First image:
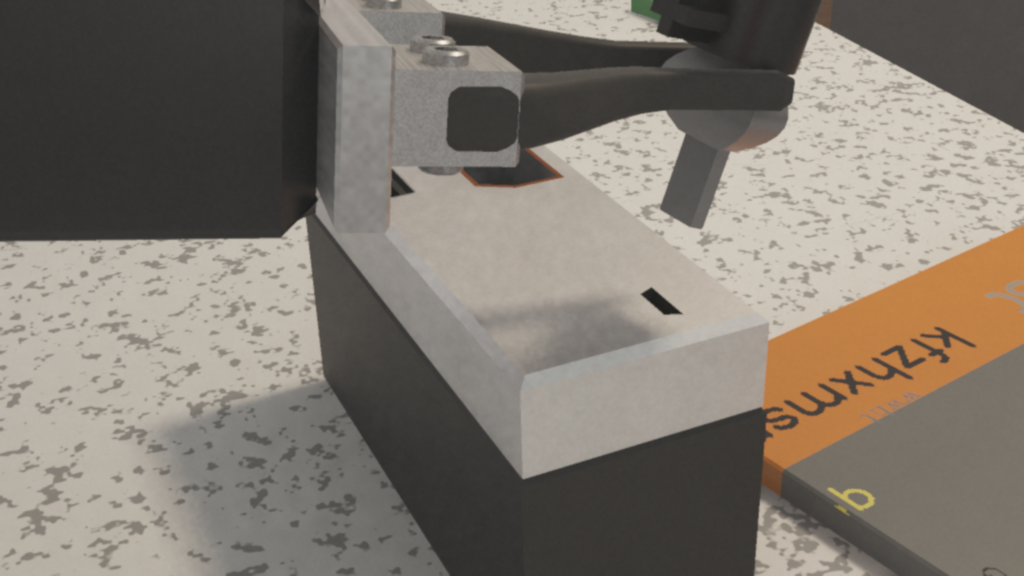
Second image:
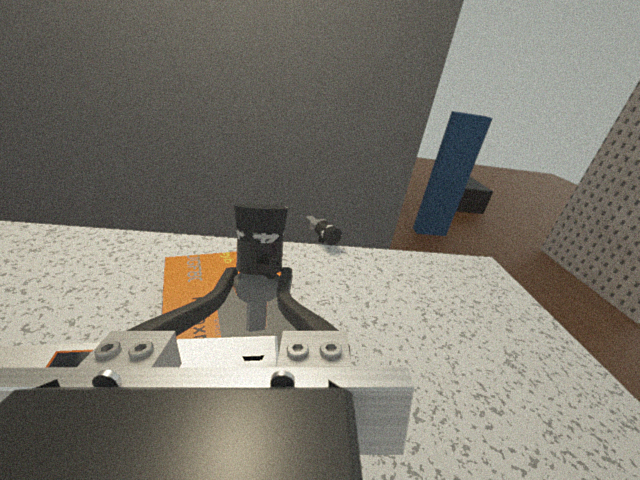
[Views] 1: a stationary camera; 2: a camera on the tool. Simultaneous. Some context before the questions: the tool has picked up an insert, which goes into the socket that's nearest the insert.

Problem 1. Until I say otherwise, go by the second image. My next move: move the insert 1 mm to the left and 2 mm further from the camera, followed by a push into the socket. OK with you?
Not yet. That move goes the wrong way. Swing the insert's rear end 20° nearer to the camera, pivoting on its bottom. Turn it 14° clockwise, as seen from its rear end. Shift the insert 1 mm to the left and 2 mm nearer to the camera. Then slide it straight in.
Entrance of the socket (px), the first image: (659,302)
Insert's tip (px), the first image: (678,218)
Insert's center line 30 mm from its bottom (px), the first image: (746,25)
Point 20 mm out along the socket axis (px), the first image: (663,184)
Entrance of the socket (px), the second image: (253,358)
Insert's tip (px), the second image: (256,329)
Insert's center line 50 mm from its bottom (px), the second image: (261,206)
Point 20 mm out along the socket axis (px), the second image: (255,324)
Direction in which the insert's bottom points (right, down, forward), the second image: [-0.07, 0.98, 0.18]
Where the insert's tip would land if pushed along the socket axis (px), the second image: (255,353)
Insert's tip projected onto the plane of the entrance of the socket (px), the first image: (675,301)
